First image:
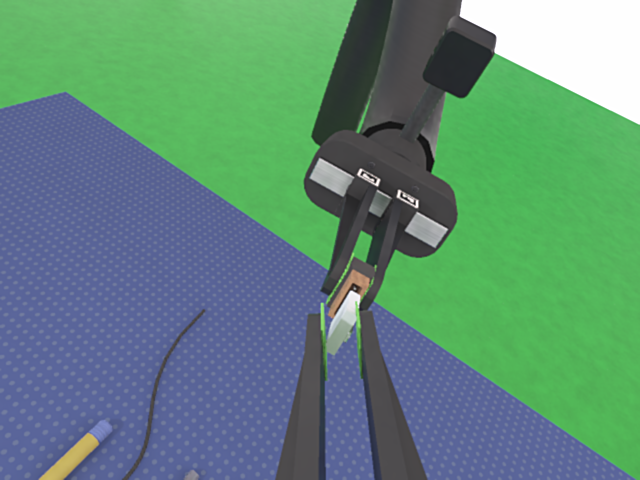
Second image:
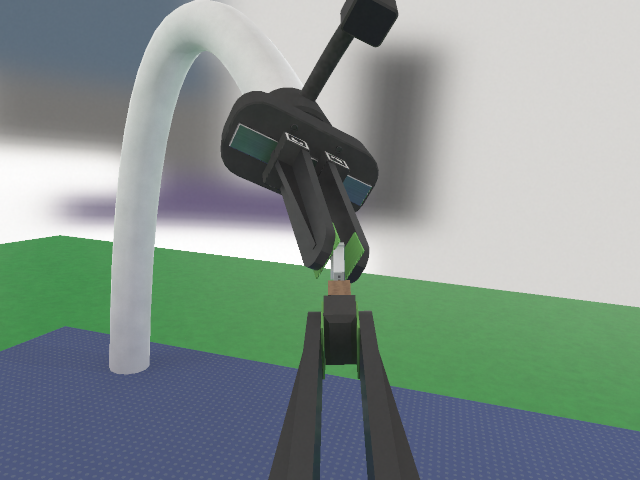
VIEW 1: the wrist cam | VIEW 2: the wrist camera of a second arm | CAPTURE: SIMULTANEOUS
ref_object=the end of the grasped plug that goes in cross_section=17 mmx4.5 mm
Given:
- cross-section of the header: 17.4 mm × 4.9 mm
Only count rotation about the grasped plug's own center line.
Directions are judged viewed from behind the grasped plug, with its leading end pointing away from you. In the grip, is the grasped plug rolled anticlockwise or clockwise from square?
Clockwise
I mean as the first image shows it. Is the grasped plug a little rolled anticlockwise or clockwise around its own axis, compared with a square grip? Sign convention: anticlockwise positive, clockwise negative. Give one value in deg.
-31.7
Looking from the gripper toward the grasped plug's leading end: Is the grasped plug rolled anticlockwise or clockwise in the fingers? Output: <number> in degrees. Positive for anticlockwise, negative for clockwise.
-31.7
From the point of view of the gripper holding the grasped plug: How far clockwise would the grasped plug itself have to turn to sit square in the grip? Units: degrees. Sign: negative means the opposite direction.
-31.7
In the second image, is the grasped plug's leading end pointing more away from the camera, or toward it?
Toward
